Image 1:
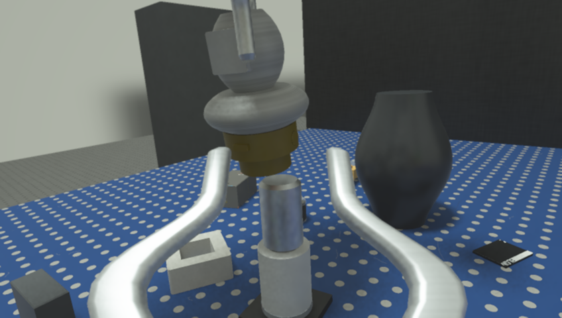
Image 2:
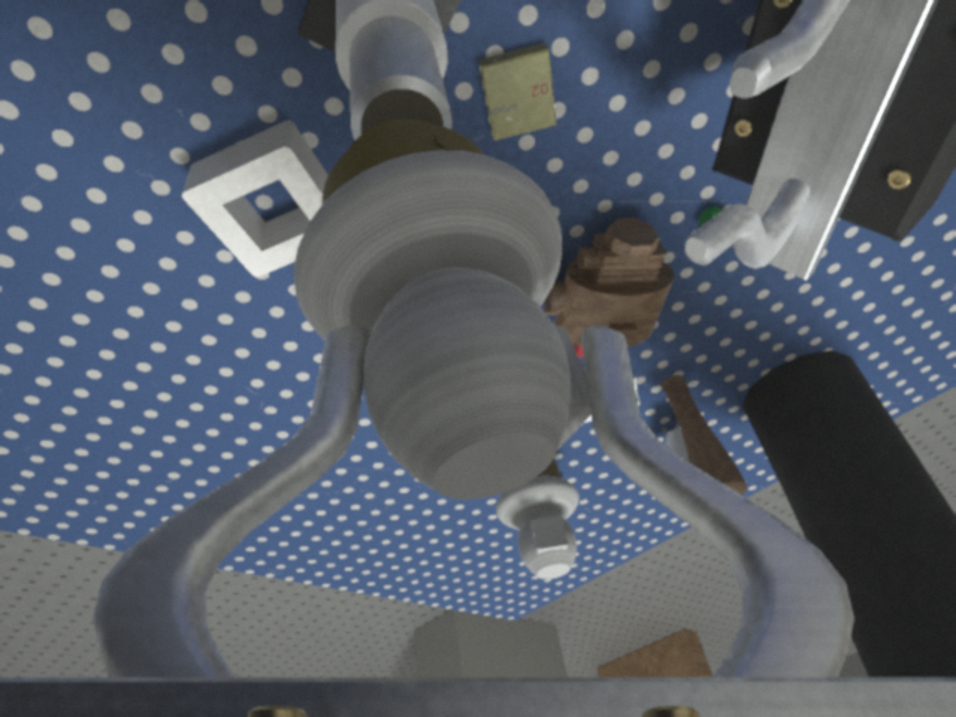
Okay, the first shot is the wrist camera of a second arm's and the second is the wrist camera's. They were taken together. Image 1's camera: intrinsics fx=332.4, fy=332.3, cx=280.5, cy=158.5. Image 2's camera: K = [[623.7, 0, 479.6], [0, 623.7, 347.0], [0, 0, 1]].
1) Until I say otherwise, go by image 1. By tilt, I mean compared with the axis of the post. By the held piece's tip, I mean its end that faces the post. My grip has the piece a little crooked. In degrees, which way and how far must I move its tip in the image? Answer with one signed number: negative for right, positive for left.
5°

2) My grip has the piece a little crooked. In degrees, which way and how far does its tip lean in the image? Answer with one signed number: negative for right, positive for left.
-5°

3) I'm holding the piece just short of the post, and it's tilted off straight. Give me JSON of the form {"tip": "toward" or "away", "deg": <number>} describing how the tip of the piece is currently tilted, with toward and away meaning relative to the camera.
{"tip": "away", "deg": 6}

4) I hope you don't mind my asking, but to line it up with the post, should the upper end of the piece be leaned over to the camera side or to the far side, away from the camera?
Far side

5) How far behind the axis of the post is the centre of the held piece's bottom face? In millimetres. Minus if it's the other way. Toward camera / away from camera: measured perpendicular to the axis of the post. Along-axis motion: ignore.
2

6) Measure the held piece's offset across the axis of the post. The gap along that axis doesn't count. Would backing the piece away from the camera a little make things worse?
Yes
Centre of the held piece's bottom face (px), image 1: (266, 166)
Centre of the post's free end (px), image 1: (279, 179)
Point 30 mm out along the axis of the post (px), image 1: (276, 123)
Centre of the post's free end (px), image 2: (402, 129)
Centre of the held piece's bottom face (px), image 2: (401, 174)
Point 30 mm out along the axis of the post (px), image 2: (413, 206)
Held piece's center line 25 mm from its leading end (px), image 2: (425, 248)
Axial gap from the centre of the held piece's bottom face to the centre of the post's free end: 7 mm
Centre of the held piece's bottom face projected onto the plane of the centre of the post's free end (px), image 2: (399, 157)
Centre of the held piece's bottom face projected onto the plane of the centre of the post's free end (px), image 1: (266, 179)

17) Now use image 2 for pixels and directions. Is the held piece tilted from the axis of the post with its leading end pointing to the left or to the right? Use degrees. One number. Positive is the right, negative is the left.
-6

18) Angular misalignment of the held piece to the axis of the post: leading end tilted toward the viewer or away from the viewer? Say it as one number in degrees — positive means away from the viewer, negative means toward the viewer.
-5

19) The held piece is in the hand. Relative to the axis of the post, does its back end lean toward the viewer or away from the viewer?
Away
